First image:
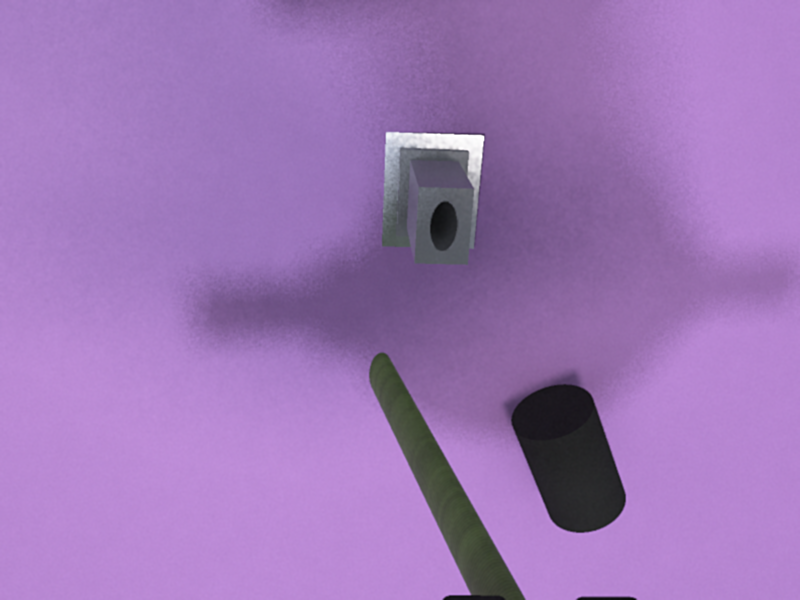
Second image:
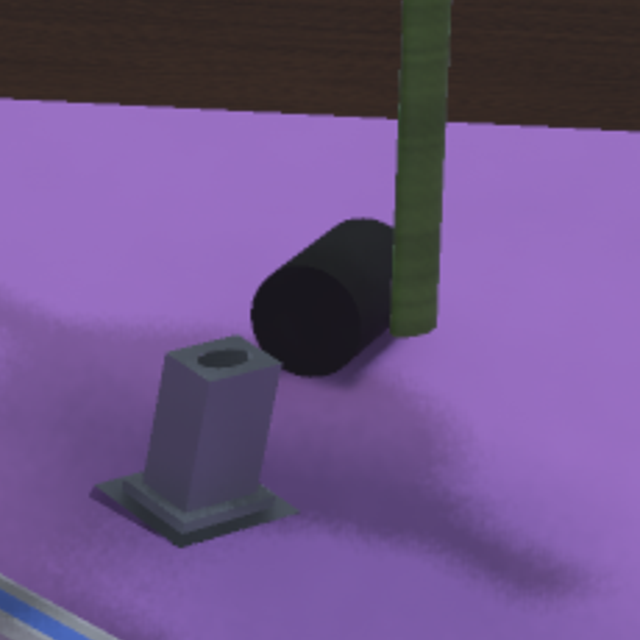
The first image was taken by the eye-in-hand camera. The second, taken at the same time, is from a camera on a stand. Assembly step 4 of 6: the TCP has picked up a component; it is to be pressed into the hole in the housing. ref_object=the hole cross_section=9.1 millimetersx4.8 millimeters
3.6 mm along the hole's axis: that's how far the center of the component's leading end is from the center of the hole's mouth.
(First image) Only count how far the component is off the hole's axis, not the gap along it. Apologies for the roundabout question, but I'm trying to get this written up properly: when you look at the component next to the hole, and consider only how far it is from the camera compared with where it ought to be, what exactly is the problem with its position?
It's too far from the camera

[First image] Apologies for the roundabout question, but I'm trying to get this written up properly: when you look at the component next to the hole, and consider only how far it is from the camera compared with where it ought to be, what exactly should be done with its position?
Move it closer to the camera

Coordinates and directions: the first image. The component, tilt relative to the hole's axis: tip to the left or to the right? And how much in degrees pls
left, 12 degrees

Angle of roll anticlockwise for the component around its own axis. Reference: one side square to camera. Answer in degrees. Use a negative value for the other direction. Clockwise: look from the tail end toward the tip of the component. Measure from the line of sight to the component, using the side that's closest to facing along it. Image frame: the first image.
-24

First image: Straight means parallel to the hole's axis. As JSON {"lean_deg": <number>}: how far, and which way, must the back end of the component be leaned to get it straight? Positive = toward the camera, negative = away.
{"lean_deg": 3}
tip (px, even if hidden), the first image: (380, 372)
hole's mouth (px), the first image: (443, 226)
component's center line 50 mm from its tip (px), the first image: (477, 559)
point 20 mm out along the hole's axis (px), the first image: (458, 266)
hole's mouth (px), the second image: (224, 357)
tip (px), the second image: (413, 332)
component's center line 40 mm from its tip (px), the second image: (424, 62)
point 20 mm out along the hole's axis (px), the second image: (247, 232)
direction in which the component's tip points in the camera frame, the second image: [0.01, 0.96, 0.28]
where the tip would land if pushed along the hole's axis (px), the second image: (408, 353)
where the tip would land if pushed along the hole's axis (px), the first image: (379, 363)

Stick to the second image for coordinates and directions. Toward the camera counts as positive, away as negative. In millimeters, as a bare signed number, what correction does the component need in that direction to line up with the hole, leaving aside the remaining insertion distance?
13.5

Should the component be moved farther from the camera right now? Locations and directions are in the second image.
No

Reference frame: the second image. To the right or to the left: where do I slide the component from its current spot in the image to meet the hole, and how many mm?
To the left, 25.9 mm

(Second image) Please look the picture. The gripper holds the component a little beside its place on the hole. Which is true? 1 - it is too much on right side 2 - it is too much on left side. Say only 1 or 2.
1

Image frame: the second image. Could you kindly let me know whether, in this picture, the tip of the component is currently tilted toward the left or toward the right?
The tip is tilted toward the right.

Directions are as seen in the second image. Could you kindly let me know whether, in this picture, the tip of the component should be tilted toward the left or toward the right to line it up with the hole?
The tip should be tilted toward the left.
